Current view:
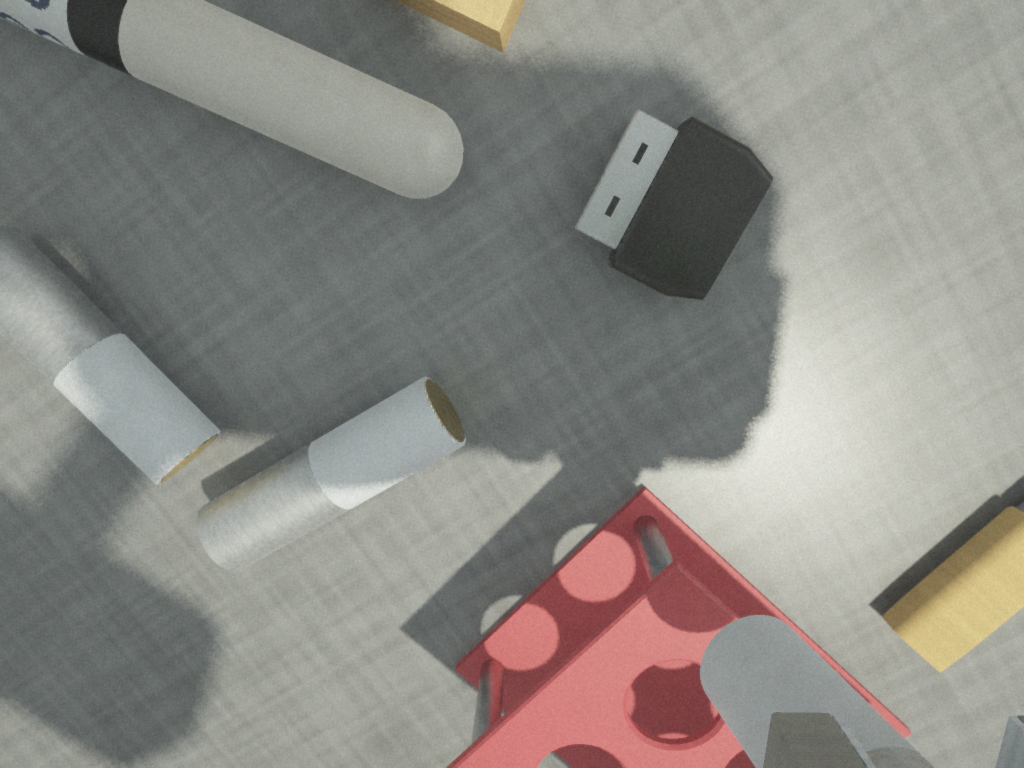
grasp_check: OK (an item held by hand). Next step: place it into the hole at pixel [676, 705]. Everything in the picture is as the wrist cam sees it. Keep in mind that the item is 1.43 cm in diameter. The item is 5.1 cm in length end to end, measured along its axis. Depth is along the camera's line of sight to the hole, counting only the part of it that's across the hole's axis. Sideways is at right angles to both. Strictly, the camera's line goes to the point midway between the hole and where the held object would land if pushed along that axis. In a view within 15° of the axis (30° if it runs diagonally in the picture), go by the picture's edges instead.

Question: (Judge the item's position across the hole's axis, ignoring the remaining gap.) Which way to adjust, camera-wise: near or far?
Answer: Far.
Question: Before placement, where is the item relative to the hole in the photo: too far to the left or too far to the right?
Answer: It's too far to the right.
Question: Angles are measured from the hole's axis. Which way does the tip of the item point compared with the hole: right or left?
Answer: Left
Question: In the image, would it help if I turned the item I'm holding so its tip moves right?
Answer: Yes
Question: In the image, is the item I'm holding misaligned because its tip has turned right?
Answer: No
